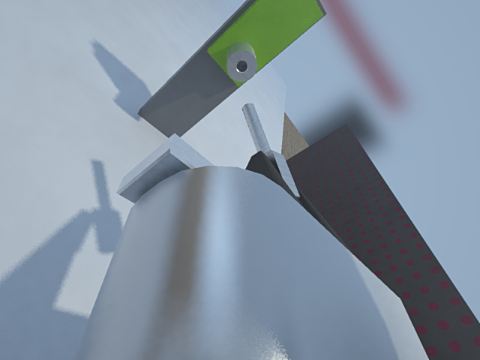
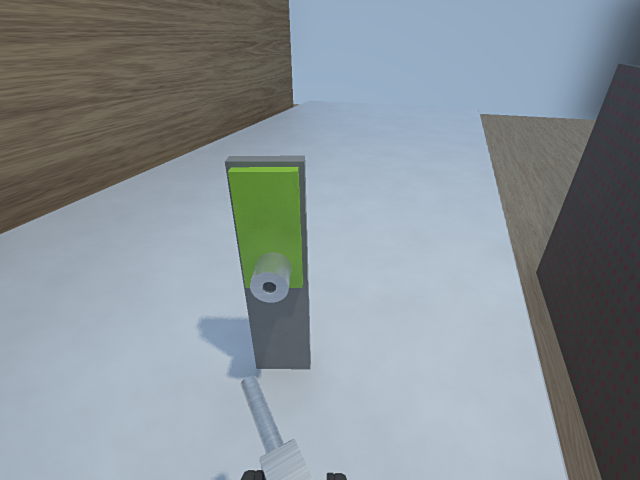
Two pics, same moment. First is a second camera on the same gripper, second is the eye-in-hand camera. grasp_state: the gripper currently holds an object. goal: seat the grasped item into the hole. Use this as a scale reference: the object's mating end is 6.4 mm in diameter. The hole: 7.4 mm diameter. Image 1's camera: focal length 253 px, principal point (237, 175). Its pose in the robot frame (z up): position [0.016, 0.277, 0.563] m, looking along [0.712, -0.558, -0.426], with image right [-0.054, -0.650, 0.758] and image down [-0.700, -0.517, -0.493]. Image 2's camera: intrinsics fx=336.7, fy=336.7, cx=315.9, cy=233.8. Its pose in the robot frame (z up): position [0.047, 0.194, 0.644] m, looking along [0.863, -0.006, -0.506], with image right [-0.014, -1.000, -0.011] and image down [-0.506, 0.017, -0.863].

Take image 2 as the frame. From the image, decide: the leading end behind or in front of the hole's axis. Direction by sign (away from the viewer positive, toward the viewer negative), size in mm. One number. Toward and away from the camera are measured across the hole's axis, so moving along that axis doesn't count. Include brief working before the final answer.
Image 2: leading end at (248, 380), hole at (269, 287)
Image 1: leading end at (247, 106), hole at (242, 66)
Let g be the gap along the axis, d the offset away from image 2's camera, and s the offset to the right in image 2
s ≈ -0.1 mm
In image 2 it looks 36.1 mm out along the axis: 0.65 g + 0.76 d = 36.1
In image 1 it looks 0.4 mm across the axis (right is positive): -0.95 d + 0.31 s = 0.4
Solving: g = 56.1 mm, d = -0.5 mm
=> -0.5
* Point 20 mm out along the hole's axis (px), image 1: (243, 78)
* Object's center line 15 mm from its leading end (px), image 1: (256, 131)
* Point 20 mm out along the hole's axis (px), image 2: (263, 314)
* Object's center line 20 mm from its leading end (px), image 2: (267, 428)
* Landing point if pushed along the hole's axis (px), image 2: (269, 287)
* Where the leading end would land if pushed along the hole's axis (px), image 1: (242, 66)
